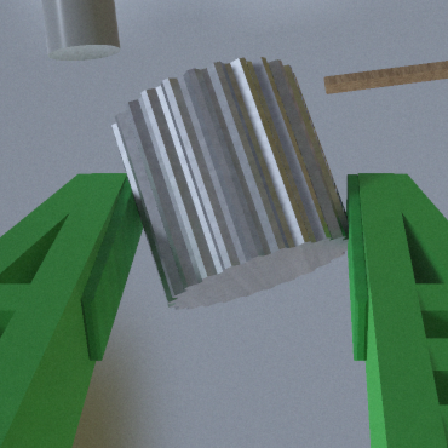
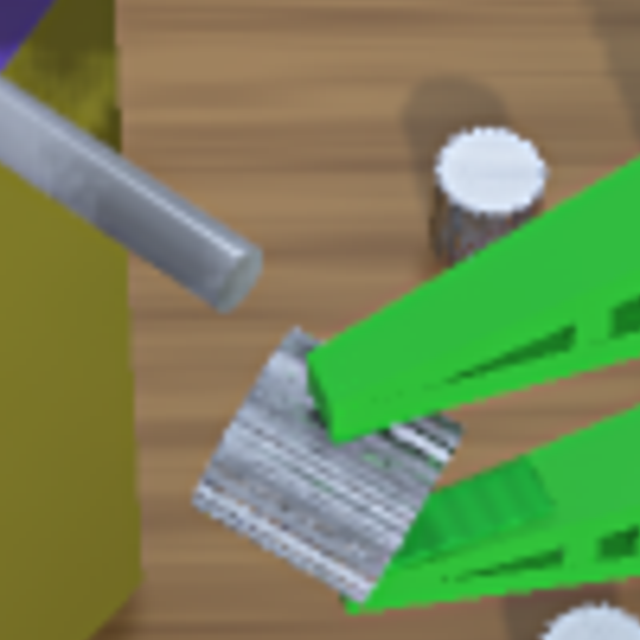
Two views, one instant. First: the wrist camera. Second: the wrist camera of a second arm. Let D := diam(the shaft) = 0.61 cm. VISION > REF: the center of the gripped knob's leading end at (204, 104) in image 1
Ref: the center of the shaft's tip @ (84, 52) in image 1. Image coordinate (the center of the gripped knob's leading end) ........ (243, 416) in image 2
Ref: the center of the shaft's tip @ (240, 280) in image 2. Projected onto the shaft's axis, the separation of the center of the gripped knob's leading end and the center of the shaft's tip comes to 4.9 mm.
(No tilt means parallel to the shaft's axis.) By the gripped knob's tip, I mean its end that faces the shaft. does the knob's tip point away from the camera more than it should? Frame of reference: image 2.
no

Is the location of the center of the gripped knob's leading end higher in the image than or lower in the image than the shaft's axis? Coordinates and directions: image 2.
lower

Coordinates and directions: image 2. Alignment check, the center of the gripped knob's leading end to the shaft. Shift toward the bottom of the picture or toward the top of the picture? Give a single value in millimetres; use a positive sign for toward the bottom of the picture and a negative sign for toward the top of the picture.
-9.2

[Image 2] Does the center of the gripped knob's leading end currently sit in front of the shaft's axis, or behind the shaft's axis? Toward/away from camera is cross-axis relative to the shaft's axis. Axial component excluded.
behind

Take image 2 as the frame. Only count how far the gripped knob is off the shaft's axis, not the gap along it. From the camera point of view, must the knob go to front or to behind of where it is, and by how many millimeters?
To front, 5.4 mm
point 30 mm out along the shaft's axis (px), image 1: (127, 399)
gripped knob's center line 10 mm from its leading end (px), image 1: (239, 203)
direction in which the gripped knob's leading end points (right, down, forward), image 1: [-0.33, -0.92, 0.22]
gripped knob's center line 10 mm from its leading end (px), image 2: (344, 476)
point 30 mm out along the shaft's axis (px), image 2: (531, 477)
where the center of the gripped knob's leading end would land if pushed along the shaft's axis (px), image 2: (198, 385)
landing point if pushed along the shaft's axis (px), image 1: (197, 51)
